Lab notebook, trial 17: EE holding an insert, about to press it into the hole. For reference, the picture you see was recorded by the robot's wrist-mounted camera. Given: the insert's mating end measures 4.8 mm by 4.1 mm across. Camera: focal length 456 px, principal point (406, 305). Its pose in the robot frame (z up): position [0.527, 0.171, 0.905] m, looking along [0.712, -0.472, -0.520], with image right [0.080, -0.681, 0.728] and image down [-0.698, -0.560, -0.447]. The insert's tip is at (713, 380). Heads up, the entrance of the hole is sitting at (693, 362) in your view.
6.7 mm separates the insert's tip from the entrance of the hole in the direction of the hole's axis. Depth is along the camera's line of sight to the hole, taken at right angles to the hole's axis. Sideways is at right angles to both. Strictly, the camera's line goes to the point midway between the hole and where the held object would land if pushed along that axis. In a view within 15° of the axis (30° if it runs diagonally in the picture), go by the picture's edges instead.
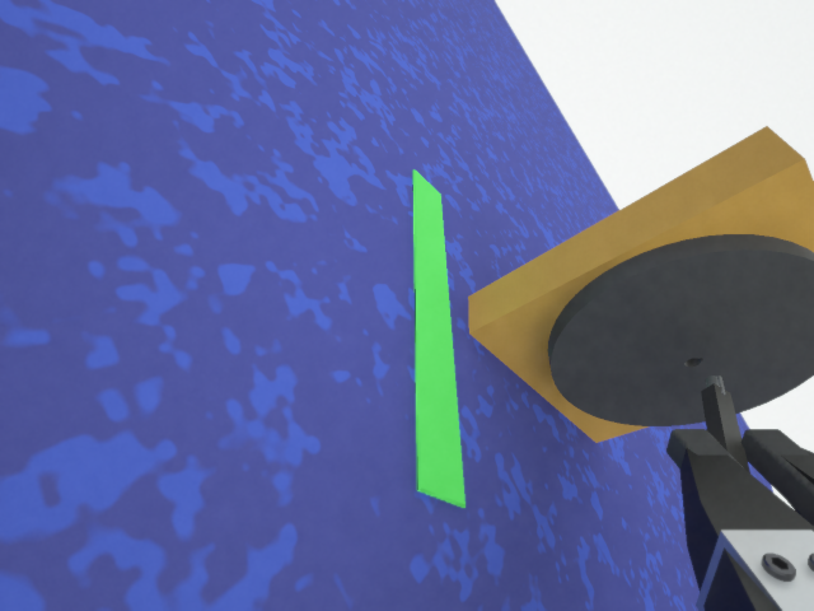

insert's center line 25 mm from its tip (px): (725, 444)
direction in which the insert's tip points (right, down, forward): [0.35, -0.59, 0.73]
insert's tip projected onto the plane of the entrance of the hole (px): (704, 363)

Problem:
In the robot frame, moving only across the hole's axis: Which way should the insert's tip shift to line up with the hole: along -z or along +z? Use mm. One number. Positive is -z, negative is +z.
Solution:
2.7

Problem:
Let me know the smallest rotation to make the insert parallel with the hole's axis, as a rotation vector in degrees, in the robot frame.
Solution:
[0, 8, 15]

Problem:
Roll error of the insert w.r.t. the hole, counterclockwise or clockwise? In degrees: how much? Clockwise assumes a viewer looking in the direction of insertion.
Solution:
Unclear from this view: probably between 7° counterclockwise and 41° counterclockwise. A closer look or another angle would help.

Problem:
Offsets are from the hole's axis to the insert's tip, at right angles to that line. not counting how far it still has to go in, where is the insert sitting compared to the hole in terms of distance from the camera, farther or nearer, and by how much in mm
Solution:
farther, 2.3 mm

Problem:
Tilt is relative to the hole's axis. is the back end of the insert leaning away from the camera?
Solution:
no

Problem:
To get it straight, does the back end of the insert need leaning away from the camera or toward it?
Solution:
Away from the camera

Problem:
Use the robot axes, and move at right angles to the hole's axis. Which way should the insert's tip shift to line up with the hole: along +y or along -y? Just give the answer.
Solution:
+y

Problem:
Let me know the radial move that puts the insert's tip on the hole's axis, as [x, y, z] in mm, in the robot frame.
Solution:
[0.0, 2.6, -2.7]

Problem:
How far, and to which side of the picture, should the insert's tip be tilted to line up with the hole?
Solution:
9° to the left

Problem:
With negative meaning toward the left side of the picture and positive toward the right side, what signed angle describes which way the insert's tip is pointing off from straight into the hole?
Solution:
+9°
